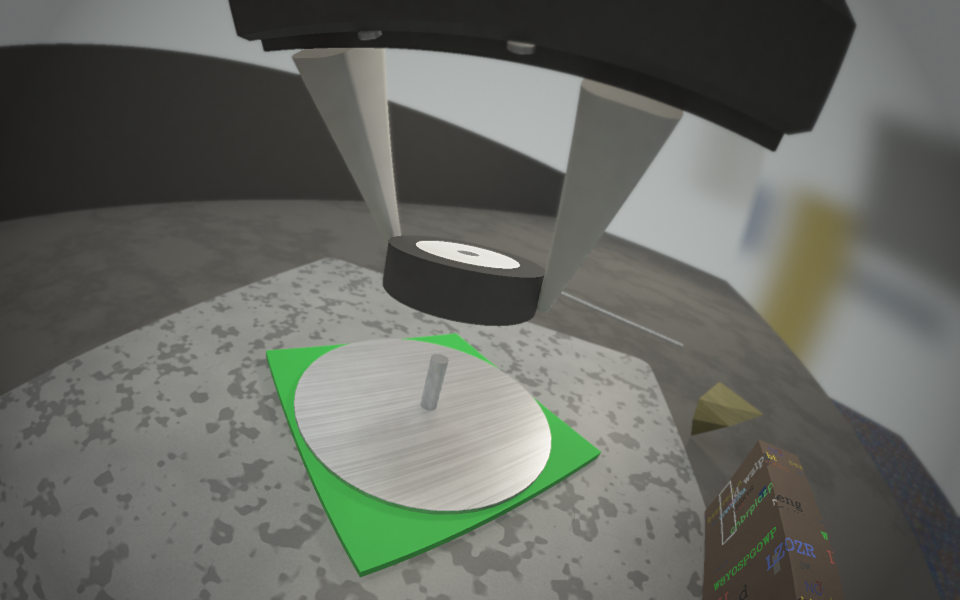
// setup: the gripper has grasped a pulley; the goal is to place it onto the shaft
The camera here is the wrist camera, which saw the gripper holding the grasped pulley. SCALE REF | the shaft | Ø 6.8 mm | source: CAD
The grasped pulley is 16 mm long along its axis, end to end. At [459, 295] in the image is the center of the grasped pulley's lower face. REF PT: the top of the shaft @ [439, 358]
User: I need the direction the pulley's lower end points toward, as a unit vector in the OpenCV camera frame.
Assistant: [-0.21, 0.94, 0.28]
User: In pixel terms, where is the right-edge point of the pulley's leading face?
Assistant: [534, 311]
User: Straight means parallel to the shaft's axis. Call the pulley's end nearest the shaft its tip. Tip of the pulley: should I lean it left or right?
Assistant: Left.
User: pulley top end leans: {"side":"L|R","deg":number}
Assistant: {"side":"L","deg":3}
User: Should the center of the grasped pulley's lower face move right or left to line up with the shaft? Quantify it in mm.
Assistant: 1.2 mm left
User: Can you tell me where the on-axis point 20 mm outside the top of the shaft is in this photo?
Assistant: [452, 310]
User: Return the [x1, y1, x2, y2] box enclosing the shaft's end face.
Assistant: [431, 353, 448, 363]
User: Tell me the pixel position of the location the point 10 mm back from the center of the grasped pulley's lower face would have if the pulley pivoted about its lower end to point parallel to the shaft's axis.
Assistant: [466, 269]
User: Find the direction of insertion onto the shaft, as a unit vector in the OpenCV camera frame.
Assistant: [-0.25, 0.91, 0.33]
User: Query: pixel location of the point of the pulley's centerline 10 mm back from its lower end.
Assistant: [464, 268]
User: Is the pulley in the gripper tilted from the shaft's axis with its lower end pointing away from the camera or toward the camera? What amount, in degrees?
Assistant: 3° toward
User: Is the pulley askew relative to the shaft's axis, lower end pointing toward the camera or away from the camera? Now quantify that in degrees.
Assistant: 3° toward
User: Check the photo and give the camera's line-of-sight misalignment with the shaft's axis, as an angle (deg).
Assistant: 60
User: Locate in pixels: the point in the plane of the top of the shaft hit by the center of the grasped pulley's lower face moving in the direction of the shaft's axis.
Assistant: [443, 355]
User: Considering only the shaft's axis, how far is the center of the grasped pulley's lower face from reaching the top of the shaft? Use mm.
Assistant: 24.9 mm
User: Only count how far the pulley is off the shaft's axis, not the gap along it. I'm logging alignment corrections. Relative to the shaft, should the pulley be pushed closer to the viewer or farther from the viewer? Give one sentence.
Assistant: It should be pushed closer to the viewer.
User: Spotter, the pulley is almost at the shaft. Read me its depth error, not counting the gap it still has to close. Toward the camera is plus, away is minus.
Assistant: -3.0 mm
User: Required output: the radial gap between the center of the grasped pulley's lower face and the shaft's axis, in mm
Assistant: 3.2
